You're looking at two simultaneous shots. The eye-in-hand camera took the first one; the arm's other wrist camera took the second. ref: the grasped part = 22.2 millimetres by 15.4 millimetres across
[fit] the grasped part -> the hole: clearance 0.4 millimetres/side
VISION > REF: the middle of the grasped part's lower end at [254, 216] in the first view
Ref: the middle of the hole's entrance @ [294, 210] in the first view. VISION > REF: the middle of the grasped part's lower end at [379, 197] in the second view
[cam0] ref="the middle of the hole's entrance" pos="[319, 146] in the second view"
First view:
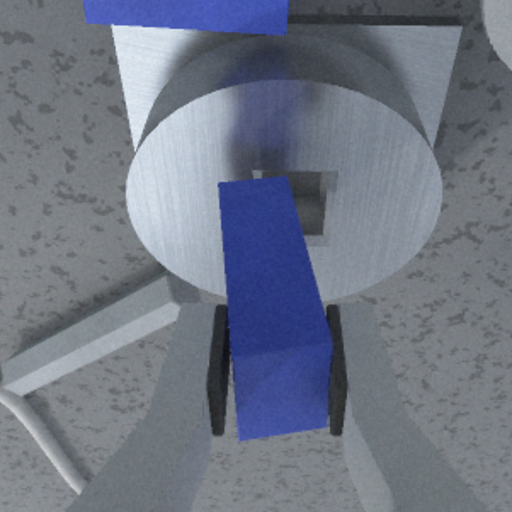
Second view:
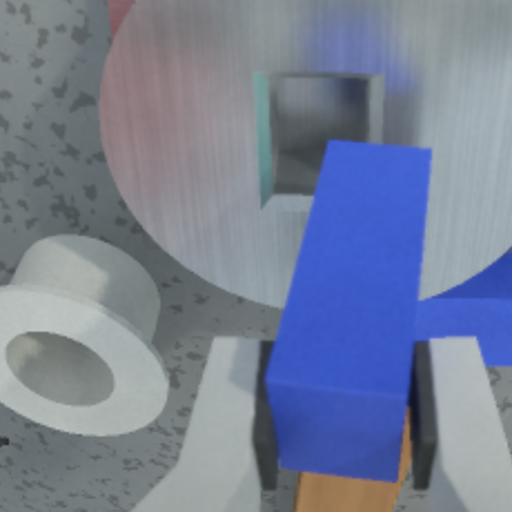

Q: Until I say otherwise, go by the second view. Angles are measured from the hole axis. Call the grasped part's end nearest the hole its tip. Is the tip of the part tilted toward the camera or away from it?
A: toward
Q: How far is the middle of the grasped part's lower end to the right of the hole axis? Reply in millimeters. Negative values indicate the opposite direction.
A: 9.5
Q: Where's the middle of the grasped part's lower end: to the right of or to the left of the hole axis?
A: Right
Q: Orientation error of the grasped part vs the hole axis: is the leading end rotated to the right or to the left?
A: Right
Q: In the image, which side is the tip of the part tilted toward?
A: Right
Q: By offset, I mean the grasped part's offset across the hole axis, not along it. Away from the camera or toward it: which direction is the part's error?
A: Away from the camera.
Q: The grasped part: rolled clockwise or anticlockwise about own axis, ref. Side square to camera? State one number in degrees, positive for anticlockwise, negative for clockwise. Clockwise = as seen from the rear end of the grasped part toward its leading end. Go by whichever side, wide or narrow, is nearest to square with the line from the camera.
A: 6
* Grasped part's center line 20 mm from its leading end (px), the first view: [265, 283]
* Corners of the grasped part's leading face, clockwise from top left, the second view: [329, 138], [432, 147], [423, 249], [332, 241]
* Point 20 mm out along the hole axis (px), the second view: [315, 223]
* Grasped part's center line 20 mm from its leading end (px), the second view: [362, 294]
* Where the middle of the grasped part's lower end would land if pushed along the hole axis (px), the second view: [377, 172]
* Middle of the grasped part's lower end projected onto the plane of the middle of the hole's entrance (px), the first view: [255, 195]
